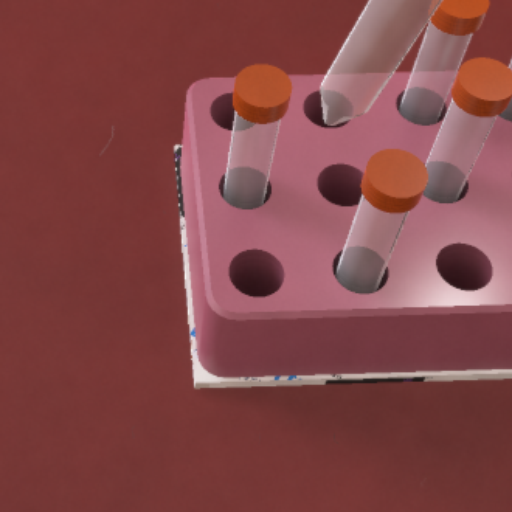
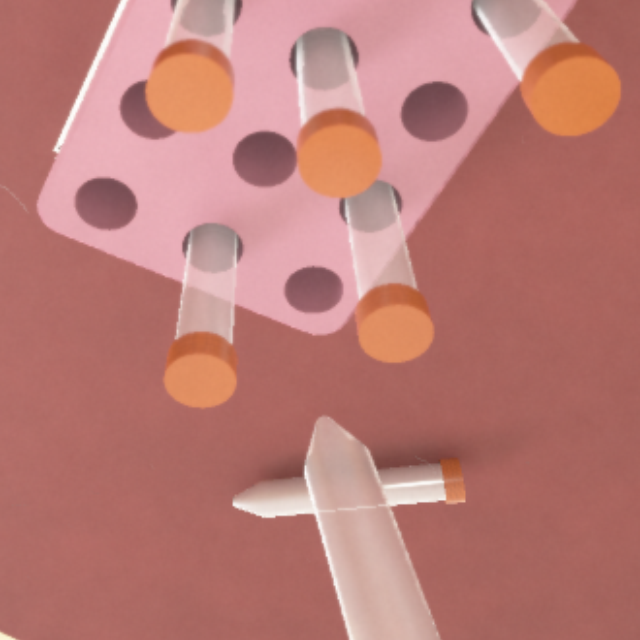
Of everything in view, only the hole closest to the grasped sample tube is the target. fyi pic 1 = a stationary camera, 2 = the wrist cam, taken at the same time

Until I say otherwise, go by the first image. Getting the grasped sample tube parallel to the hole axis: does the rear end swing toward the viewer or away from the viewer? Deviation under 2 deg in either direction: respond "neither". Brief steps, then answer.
Tip at [330, 120]
30 mm back along its center line: [380, 40]
If it were straight, that would be at [355, 27]
The difference has a component of 5.3 px toward the viewer
At about 3.54 px/mm, that's 5.3 / 3.54 = 1.5 mm
Its rear end leans asin(1.5 / 30) = 3° that way, so its tip points away from the viewer
So: away
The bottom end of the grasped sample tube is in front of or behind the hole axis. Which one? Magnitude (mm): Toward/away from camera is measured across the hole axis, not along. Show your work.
The first image: tip at [330, 120], hole at [256, 272]
The second image: tip at [323, 422], hole at [313, 290]
Let g be the gap along the axis, d the offset away from the first image's camera, and s the offset to the right in the first image
s ≈ 8.5 mm
In the first image it looks 37.4 mm out along the axis: 0.52 g + 0.85 d - 0.02 s = 37.4
In the second image it looks 23.8 mm out along the axis: 0.63 g - 0.61 d - 0.49 s = 23.8
Solving: g = 54.8 mm, d = 10.7 mm
So: behind, 10.7 mm
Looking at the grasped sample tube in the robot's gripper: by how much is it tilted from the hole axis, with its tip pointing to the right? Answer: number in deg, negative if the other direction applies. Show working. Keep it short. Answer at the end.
Tip at [330, 120]
30 mm back along its center line: [380, 40]
If it were straight, that would be at [355, 27]
The difference has a component of 27.3 px to the right
At about 5.05 px/mm, that's 27.3 / 5.05 = 5.4 mm
Its rear end leans asin(5.4 / 30) = 10° that way, so its tip points to the left
So: -10
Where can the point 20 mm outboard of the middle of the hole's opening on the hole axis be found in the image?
[265, 232]
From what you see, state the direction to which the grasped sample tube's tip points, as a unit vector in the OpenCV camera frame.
[-0.14, 0.48, 0.86]
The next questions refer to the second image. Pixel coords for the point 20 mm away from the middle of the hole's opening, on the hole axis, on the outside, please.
[318, 346]
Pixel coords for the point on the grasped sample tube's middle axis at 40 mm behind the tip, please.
[388, 621]
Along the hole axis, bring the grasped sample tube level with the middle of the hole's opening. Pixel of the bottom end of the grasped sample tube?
[309, 245]
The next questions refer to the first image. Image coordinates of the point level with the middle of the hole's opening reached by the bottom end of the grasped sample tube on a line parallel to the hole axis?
[295, 248]
